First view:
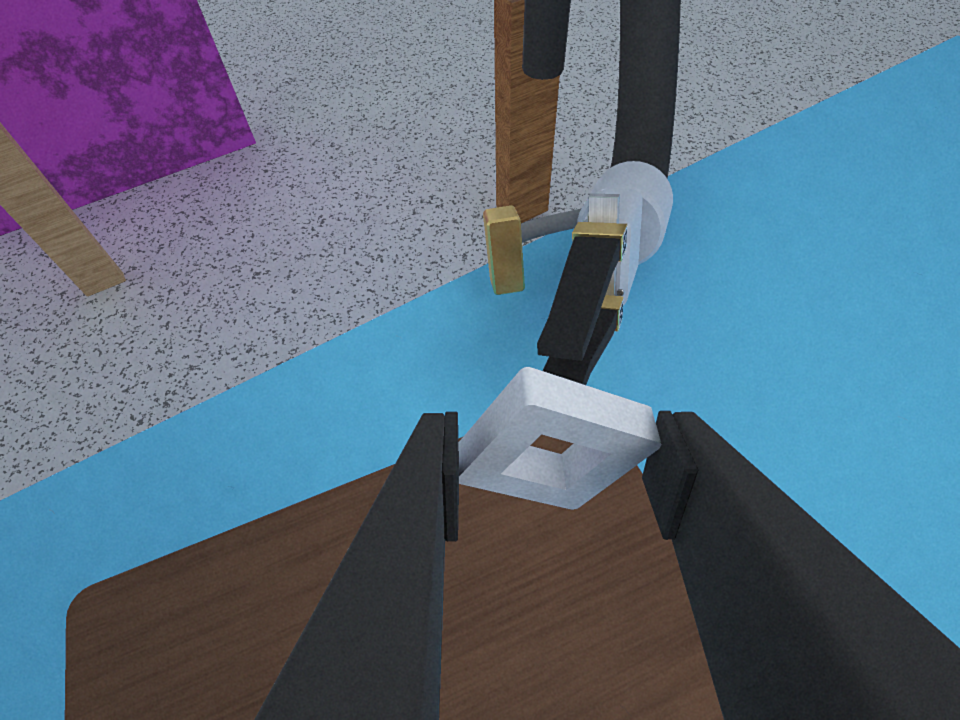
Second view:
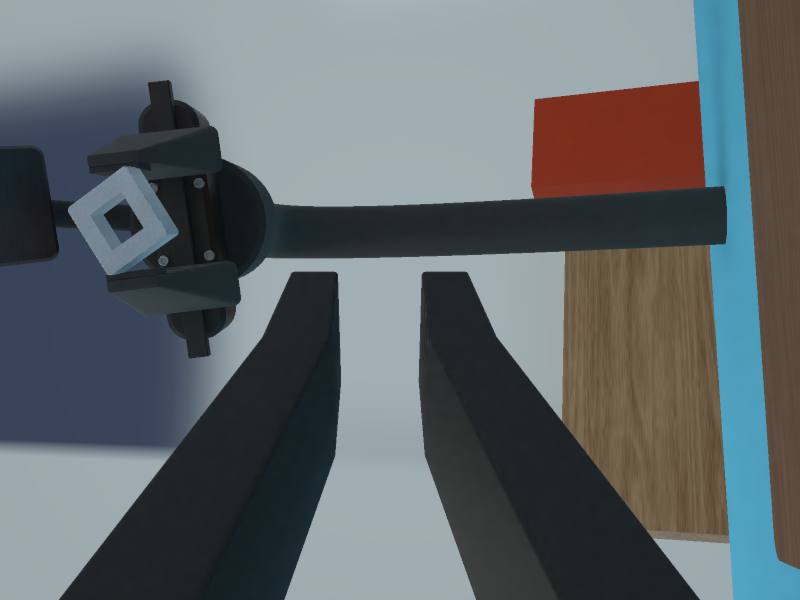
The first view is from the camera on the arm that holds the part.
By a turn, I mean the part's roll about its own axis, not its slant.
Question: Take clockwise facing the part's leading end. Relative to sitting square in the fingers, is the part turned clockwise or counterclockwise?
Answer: Counterclockwise
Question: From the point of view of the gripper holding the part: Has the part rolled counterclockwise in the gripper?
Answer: No
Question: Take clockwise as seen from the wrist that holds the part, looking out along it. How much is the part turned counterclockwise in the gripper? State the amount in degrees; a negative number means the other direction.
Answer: -26
